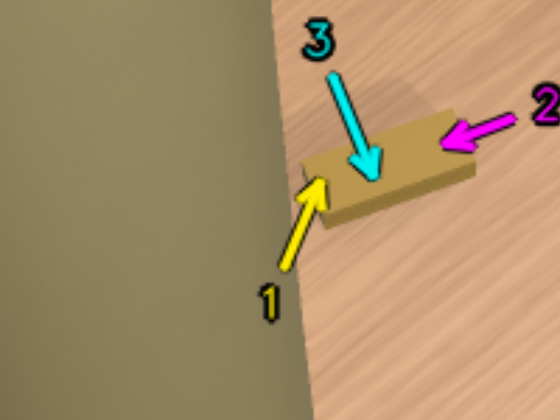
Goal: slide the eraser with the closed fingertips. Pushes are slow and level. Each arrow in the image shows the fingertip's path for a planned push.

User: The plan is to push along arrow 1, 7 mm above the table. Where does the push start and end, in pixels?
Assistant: From (284, 266) to (320, 182)

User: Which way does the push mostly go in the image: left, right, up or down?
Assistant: up

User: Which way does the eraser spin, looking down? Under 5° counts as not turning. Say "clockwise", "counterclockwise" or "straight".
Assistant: clockwise
